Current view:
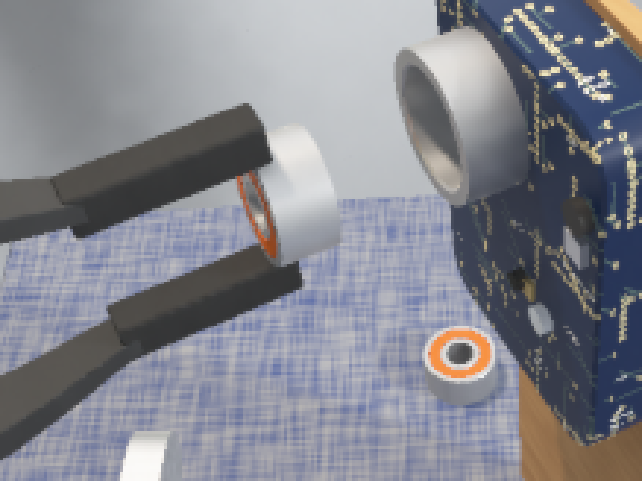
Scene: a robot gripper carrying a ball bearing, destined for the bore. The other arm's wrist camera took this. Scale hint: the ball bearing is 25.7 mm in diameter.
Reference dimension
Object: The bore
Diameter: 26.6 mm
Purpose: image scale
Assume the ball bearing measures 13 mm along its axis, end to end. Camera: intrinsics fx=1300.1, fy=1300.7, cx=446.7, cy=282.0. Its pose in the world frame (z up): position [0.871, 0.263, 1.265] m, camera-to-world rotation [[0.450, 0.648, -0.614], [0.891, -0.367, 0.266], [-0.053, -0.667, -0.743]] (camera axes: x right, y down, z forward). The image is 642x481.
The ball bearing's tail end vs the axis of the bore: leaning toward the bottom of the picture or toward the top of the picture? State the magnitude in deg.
2 deg up

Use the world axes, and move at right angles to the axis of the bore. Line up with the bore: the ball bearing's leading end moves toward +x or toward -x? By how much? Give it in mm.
4 mm -x

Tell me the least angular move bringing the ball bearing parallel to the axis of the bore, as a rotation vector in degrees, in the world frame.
[3, 0, 0]

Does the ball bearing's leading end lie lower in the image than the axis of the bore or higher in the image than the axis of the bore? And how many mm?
3 mm lower

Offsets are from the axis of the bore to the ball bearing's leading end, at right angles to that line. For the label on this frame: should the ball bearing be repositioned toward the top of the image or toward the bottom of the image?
Top

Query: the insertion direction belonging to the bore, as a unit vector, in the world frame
[0.00, 1.00, 0.00]

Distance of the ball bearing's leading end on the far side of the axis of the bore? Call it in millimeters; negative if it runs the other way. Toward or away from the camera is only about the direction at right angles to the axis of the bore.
-3

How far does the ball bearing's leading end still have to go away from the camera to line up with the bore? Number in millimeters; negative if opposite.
3

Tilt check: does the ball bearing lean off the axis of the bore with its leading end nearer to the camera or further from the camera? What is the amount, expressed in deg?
2 deg further

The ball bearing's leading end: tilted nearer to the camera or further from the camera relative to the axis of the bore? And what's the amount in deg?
2 deg further

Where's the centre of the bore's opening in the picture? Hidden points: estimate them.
(430, 128)

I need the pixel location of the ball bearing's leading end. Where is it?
(315, 185)

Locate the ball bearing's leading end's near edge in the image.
(330, 180)

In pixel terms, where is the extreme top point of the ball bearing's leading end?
(294, 123)

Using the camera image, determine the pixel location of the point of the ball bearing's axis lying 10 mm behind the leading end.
(268, 201)

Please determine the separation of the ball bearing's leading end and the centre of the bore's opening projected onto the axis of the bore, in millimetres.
27

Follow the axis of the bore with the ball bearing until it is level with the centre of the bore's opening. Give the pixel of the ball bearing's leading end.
(438, 139)

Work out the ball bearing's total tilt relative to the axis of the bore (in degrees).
3
